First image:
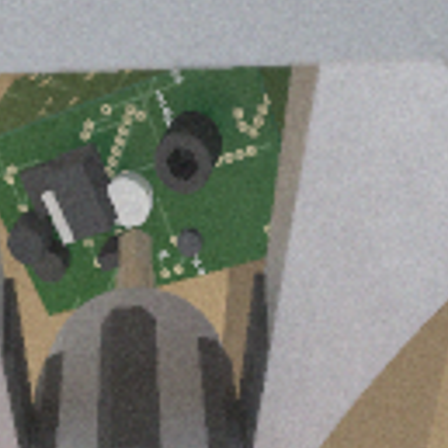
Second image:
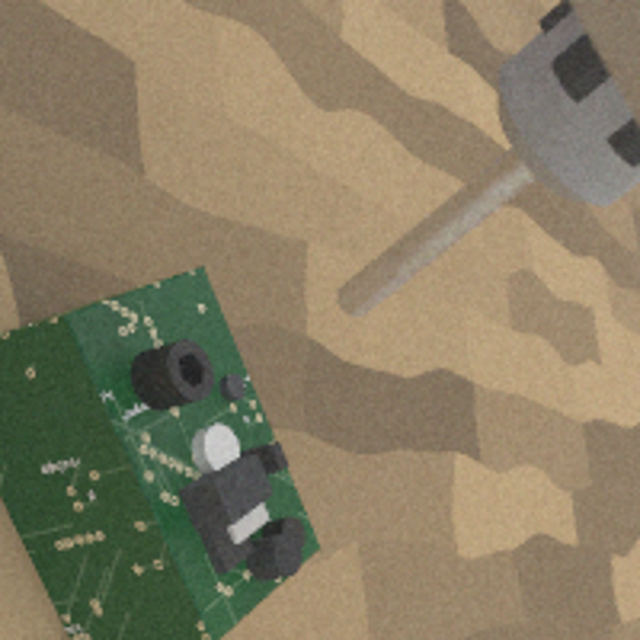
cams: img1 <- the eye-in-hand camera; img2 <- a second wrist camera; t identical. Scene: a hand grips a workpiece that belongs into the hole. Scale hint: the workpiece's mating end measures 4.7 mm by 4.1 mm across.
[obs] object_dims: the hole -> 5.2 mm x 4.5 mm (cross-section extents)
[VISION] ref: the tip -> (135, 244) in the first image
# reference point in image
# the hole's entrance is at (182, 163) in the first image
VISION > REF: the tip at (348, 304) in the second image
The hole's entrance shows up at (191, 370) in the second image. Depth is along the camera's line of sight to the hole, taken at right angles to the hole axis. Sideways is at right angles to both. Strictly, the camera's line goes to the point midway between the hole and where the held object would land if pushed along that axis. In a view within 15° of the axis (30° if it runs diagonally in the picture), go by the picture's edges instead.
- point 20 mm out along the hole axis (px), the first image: (144, 236)
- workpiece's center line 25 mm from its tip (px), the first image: (136, 330)
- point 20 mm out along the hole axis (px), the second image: (310, 335)
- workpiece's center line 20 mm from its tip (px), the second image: (457, 216)
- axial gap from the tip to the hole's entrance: 29.0 mm
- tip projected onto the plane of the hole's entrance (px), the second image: (169, 357)
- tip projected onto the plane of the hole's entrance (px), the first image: (192, 136)
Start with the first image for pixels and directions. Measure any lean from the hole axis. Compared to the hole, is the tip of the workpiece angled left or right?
Left.
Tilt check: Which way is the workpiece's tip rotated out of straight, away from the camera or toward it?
The tip is rotated 16° away from the camera.
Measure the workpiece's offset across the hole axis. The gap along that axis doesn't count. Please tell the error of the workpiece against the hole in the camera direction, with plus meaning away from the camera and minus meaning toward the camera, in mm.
-4.3 mm
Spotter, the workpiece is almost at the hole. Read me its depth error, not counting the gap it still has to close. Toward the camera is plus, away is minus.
+4.3 mm
